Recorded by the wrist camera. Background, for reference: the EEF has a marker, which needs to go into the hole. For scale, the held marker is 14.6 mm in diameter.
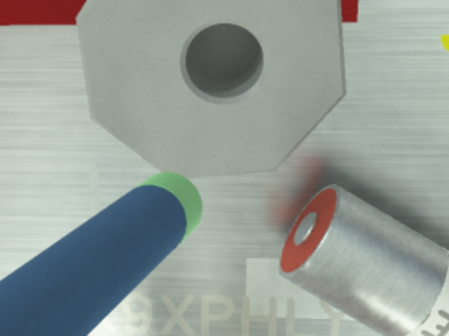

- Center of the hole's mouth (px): (224, 62)
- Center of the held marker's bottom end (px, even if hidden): (170, 204)
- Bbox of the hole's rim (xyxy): [185, 24, 263, 99]
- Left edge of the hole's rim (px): (185, 61)
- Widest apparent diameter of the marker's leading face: 59 px
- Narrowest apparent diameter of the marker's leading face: 54 px
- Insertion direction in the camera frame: [0.14, -0.31, 0.94]
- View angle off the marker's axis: 22 deg
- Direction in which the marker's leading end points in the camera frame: [0.38, -0.15, 0.91]
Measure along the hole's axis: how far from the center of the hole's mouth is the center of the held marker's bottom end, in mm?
Unclear from nearly end-on: about 53 to 81 mm. A look from the side would help.
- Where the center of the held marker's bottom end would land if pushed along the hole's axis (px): (180, 105)
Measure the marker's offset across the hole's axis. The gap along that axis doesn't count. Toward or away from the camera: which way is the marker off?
Away from the camera
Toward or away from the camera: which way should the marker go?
Toward the camera
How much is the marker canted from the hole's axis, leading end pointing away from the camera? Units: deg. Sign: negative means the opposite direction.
+9
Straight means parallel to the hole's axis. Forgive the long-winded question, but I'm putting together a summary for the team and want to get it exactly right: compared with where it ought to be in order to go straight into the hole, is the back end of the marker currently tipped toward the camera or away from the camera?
Toward
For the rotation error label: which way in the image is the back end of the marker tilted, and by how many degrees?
Left, 14°
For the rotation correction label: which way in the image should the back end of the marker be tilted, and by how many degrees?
Right, 14°
